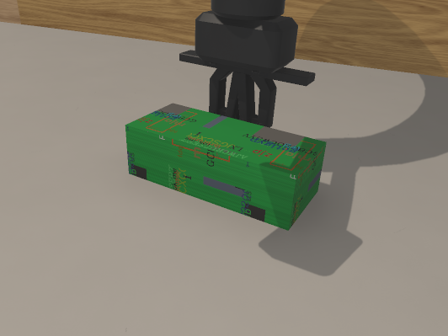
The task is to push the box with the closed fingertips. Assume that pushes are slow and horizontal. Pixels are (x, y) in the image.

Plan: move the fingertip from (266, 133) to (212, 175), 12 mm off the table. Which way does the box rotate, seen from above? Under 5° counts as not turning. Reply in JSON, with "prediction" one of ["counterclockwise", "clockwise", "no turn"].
{"prediction": "no turn"}
